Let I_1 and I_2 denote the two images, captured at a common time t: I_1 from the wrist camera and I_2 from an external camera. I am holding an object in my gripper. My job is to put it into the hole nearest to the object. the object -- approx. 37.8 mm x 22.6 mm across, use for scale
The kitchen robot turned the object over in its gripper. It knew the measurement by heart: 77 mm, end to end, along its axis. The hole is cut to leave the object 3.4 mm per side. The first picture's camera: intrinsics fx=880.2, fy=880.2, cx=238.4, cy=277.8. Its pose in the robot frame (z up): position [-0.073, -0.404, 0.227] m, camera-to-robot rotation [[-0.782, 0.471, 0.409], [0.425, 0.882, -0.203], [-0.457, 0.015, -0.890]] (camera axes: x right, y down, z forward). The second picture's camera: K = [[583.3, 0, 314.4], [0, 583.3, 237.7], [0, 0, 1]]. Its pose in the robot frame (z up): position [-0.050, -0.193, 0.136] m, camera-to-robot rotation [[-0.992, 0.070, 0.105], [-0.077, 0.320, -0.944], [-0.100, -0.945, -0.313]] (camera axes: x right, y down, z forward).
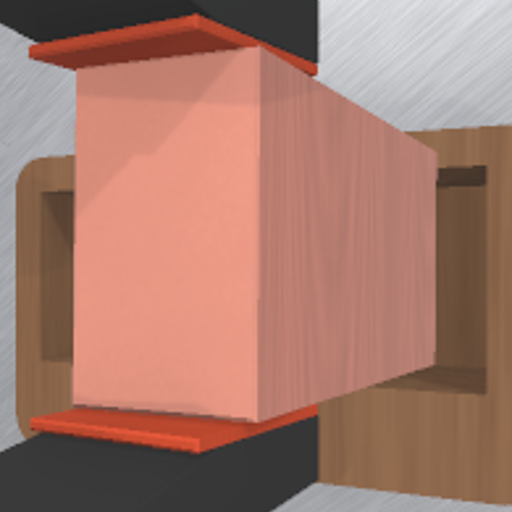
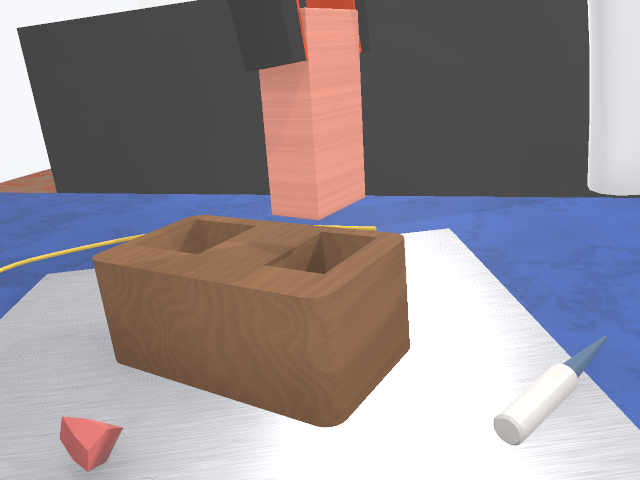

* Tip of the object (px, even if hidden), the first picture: [375, 258]
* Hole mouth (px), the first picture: [412, 279]
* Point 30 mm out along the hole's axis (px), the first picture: [363, 282]
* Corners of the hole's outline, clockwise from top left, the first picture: [344, 172], [487, 165], [486, 395], [343, 385]
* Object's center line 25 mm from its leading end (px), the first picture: [328, 253]
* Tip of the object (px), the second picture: [320, 206]
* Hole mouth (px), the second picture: [322, 250]
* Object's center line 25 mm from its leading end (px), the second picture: [316, 147]
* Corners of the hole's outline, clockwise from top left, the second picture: [263, 265], [321, 231], [377, 237], [324, 274]
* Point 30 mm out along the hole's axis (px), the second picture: [315, 181]
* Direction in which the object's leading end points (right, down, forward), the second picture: [0.07, 0.95, 0.30]
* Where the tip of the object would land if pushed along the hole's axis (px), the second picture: [324, 247]
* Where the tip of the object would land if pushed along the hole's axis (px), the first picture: [404, 258]
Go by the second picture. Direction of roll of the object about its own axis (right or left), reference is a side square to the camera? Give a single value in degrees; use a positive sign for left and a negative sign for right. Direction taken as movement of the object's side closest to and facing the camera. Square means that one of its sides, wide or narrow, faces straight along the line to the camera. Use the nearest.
33.3
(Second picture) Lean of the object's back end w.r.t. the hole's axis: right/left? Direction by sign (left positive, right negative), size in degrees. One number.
-2.0
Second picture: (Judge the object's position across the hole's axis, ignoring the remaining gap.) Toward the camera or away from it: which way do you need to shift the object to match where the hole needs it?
Toward
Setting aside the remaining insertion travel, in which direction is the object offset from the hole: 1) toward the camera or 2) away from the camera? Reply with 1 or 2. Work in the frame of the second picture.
2
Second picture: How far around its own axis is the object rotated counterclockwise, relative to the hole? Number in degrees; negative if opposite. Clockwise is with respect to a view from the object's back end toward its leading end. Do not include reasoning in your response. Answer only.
0.2
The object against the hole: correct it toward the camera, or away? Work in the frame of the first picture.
toward the camera
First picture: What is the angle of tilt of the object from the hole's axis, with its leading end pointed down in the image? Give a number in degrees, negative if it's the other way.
1.5
